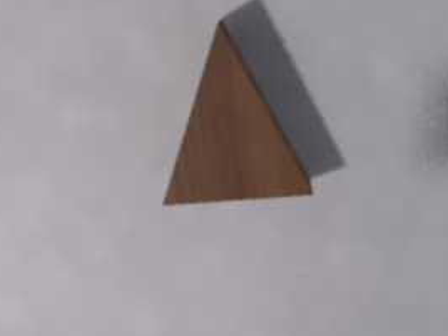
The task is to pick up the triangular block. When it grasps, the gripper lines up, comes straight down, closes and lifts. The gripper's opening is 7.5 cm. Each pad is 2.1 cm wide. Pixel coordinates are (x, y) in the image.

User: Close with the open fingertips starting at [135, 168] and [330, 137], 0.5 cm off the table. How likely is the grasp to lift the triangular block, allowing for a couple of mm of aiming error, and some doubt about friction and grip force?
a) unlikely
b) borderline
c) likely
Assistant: c
